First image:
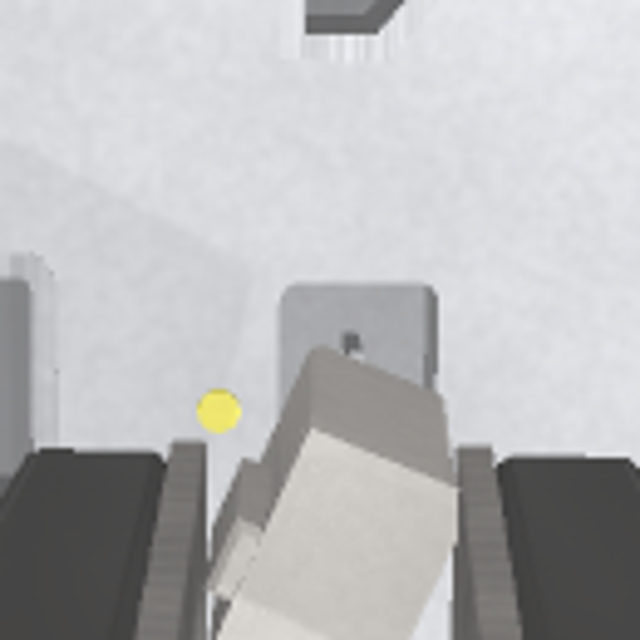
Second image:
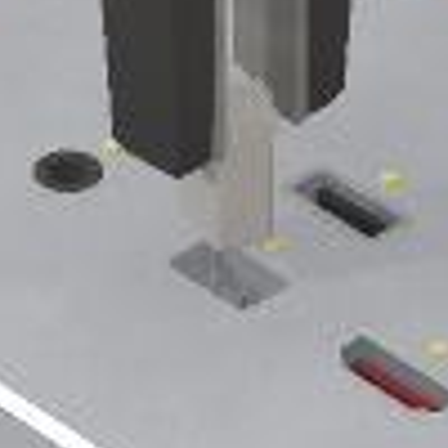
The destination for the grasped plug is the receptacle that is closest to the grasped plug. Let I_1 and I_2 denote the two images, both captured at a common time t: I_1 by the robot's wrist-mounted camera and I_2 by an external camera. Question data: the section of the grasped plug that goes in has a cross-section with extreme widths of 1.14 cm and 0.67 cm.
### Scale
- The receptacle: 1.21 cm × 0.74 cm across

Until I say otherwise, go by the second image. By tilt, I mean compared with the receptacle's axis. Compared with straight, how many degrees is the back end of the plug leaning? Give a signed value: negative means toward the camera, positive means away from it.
+6°

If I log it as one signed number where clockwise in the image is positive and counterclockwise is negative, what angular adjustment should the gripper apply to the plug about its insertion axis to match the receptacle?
-23°

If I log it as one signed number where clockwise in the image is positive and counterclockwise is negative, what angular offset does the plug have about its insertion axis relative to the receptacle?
23°

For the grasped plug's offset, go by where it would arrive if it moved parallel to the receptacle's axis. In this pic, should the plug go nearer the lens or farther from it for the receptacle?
Nearer

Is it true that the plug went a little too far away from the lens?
Yes

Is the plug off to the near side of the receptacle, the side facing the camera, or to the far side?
far

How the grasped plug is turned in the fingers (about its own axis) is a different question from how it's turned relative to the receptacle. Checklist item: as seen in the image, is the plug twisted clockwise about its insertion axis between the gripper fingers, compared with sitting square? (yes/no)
Yes
